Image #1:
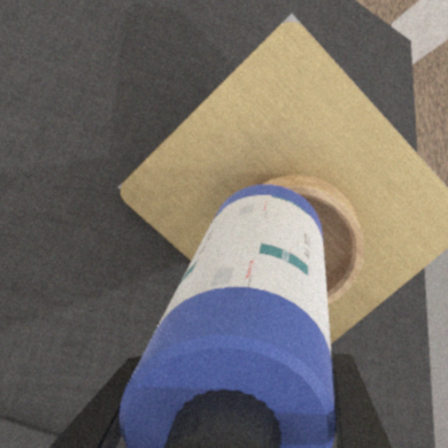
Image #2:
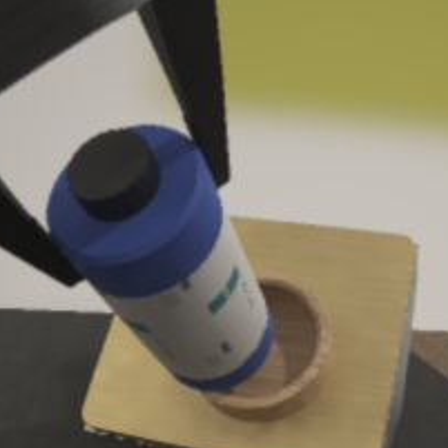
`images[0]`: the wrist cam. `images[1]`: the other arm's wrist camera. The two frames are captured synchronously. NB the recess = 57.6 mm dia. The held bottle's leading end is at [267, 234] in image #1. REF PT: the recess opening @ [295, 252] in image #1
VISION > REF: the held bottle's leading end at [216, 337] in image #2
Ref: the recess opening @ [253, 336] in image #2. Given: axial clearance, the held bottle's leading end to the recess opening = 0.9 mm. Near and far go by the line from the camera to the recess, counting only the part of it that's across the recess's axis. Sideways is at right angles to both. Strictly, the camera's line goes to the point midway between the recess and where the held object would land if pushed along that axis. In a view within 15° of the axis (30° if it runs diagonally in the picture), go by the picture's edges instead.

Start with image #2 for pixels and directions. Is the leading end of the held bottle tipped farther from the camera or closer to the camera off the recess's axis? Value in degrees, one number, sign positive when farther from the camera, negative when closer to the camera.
+1
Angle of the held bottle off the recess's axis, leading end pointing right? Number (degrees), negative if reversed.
+1
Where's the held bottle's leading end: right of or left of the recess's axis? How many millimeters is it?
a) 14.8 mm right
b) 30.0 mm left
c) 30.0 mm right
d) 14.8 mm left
d
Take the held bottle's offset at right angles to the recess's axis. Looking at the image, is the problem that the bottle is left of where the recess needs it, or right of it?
It's left of it.
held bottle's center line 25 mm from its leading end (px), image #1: [262, 258]
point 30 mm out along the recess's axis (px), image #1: [295, 281]
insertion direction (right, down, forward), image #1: [-0.03, -0.27, 0.96]
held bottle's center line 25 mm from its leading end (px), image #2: [201, 314]
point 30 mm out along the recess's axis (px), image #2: [238, 306]
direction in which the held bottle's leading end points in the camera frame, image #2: [0.10, 0.41, 0.91]
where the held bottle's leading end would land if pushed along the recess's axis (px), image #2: [217, 338]
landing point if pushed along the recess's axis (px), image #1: [267, 234]
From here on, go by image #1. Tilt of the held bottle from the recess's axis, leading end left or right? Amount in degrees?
1° right
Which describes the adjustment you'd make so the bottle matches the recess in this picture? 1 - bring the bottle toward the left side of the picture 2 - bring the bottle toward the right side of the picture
2
